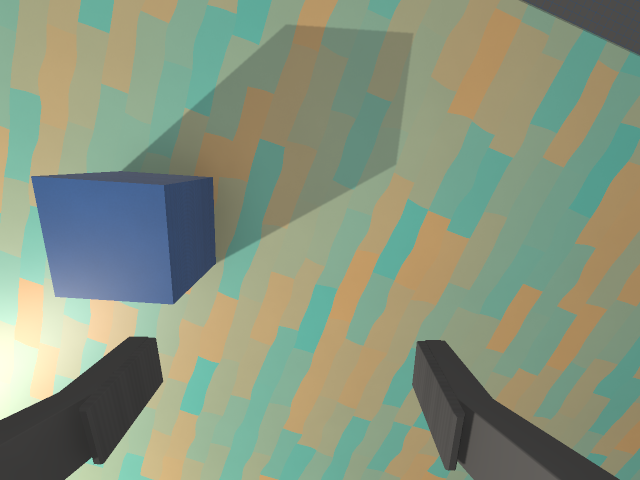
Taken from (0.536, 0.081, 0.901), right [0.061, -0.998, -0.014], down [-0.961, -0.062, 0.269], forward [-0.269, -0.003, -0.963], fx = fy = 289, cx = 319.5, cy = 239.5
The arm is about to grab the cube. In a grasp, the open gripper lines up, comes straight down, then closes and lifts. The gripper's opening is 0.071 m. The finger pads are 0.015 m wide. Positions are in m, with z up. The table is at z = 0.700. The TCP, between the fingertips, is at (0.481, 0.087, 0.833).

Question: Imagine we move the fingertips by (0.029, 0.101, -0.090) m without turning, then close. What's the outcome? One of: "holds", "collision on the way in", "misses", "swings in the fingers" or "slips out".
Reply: holds

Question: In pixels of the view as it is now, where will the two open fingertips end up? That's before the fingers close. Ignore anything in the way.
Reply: (62, 194) and (190, 195)

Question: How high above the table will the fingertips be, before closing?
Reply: 0.043 m

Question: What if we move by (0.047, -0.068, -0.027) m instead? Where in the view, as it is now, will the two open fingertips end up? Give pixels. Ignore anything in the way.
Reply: (399, 196) and (617, 197)

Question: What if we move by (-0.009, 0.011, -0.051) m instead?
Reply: (198, 300) and (353, 301)

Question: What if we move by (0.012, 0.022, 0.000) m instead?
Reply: (74, 316) and (338, 319)

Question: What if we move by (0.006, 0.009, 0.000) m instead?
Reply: (125, 340) and (383, 343)
